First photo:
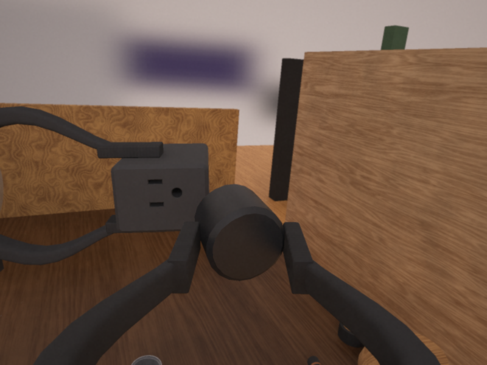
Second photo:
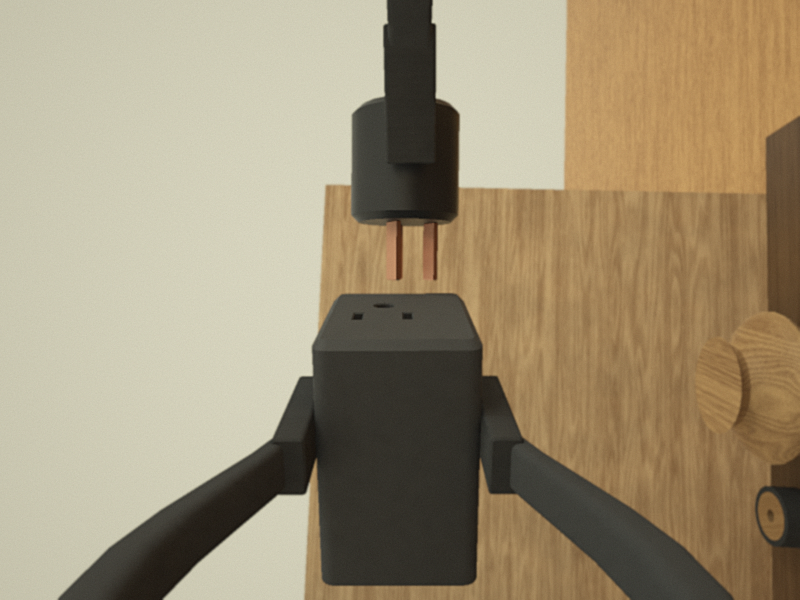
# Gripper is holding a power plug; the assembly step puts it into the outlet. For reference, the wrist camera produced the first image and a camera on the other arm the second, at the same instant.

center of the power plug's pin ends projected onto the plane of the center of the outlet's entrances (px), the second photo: [404, 287]
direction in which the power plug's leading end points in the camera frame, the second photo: [-0.01, 1.00, 0.05]
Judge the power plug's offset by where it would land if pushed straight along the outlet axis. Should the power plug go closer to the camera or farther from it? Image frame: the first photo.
Closer
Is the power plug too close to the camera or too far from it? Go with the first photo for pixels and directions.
Too far
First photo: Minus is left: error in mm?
29.3 mm
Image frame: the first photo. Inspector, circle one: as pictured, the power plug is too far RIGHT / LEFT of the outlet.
Right
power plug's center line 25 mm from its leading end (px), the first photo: [231, 220]
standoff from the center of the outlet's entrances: 2.5 mm
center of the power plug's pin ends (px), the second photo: [403, 280]
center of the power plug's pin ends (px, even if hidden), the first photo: [220, 202]
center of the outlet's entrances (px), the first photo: [165, 193]
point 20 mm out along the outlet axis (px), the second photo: [382, 234]
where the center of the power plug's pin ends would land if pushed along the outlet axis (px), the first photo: [220, 201]
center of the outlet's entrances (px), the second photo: [383, 310]
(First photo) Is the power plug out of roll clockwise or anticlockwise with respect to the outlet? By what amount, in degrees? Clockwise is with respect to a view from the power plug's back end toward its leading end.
28° anticlockwise
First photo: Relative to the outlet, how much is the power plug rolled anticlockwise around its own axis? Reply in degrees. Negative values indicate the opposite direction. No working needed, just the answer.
28
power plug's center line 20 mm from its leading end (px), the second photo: [404, 215]
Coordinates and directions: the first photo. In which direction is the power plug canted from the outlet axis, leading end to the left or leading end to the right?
left
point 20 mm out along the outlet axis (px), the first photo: [160, 206]
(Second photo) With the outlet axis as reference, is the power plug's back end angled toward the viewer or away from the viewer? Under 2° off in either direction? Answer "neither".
away
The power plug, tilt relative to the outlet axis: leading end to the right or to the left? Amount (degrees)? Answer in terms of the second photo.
1° left
